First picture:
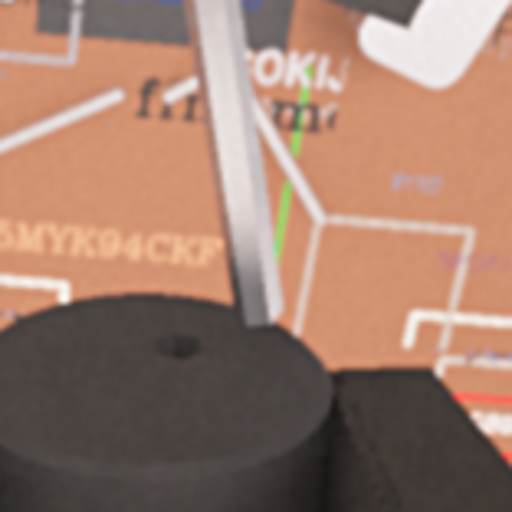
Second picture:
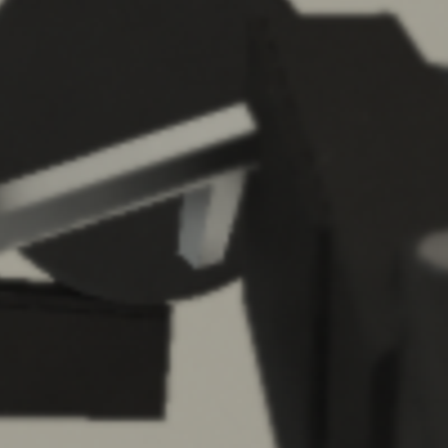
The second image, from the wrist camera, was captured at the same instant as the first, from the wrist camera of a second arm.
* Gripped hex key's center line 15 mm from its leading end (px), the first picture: [237, 174]
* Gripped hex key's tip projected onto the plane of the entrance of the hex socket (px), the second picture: [199, 242]
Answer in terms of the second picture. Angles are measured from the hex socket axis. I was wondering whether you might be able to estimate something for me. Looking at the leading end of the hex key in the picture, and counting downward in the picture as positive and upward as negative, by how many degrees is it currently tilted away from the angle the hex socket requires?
+11°
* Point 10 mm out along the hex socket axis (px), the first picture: [180, 249]
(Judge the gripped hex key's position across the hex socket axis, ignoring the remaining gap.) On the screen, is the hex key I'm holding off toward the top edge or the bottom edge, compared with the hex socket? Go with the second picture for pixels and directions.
bottom
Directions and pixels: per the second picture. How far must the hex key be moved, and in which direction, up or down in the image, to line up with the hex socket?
7.7 mm up
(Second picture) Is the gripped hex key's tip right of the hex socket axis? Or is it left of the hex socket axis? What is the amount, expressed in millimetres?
0.5 mm right
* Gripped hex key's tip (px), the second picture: [202, 244]
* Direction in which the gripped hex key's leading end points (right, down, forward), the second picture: [0.09, 0.25, 0.96]
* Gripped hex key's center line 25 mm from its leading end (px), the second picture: [209, 205]
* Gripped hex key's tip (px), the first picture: [259, 315]
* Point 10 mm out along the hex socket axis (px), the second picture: [203, 160]
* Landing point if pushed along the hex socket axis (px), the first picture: [257, 339]
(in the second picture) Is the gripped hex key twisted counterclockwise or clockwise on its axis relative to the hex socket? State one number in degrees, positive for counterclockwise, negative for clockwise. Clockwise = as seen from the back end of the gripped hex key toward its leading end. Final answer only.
17
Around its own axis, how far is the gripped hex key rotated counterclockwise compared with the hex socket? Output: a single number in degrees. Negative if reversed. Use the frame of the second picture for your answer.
17
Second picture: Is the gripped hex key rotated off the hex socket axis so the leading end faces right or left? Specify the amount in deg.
3° right
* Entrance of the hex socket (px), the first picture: [178, 345]
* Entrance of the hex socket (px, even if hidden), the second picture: [194, 157]
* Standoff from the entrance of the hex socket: 2.5 mm
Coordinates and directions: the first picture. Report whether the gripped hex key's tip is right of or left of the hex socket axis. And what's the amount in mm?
7.4 mm right
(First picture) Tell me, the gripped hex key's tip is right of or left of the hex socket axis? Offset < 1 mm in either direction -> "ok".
Right
